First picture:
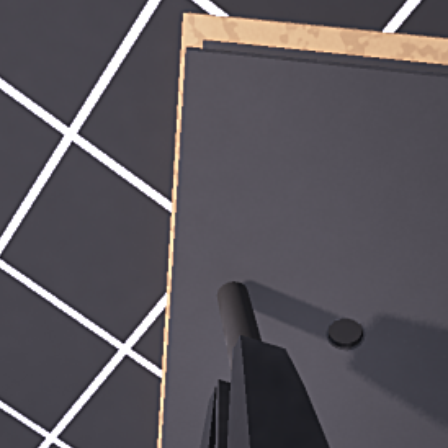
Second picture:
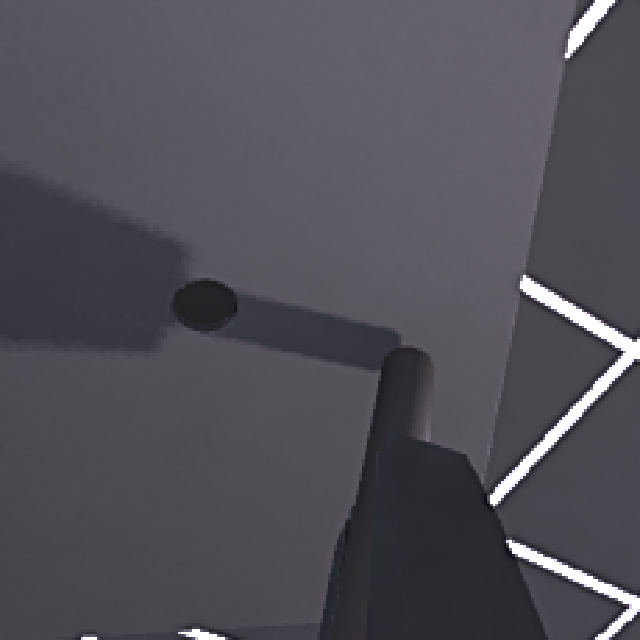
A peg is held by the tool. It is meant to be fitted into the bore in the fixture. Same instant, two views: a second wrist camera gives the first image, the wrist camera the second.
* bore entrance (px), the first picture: (345, 334)
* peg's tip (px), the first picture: (232, 294)
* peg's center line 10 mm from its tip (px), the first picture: (241, 331)
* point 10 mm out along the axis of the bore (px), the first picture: (350, 370)
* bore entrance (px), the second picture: (205, 308)
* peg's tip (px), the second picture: (408, 369)
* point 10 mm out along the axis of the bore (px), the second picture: (202, 368)
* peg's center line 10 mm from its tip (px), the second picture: (400, 426)
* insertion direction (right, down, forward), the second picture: [-0.13, -0.42, 0.90]
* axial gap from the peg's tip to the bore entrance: 2 mm
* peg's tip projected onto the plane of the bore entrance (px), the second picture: (404, 356)
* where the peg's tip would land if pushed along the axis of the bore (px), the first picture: (234, 287)

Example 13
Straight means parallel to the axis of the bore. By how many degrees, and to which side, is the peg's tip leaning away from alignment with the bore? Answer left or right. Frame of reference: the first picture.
15.0 degrees, left

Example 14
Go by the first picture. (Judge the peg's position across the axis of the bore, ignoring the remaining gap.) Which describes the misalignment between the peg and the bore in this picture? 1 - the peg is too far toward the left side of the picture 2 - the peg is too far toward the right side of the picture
1

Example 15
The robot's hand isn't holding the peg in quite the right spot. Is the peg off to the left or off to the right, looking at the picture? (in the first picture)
It's off to the left.

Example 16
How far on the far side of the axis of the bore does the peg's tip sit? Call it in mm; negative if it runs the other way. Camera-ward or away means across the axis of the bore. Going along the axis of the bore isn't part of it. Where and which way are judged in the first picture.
-9

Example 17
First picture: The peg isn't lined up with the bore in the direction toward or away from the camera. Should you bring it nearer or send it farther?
Farther

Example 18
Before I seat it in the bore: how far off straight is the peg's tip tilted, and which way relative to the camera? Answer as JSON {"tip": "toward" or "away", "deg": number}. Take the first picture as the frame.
{"tip": "toward", "deg": 6.0}

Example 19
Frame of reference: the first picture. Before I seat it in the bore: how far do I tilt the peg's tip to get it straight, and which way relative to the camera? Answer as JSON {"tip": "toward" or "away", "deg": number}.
{"tip": "away", "deg": 6.0}

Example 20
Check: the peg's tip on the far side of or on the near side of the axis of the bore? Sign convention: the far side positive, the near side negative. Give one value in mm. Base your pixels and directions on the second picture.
10

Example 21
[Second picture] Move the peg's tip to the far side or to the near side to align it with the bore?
near side
